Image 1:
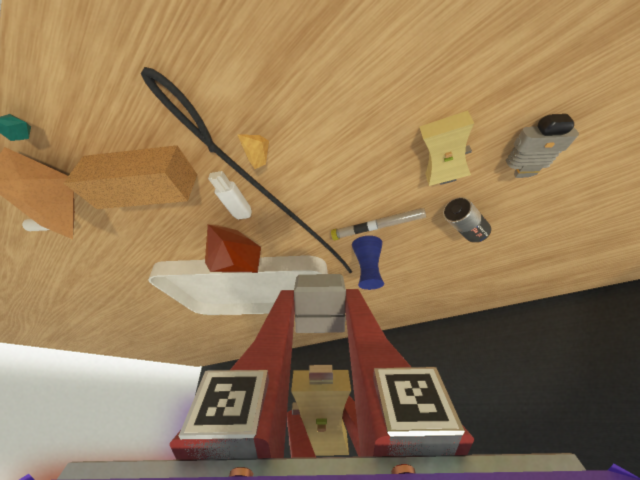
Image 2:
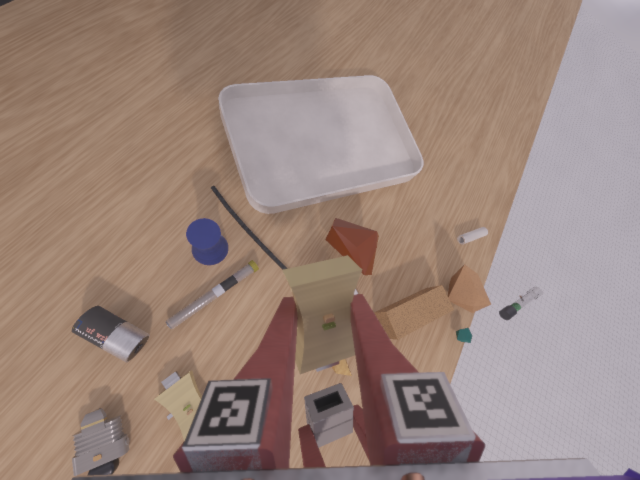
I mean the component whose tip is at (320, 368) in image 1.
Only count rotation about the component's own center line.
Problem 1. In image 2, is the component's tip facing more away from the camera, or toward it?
Away

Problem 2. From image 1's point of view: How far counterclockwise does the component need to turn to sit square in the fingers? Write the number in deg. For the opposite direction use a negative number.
20

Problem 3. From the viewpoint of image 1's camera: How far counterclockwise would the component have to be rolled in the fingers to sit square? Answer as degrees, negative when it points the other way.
20

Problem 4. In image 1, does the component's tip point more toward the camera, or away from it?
Toward
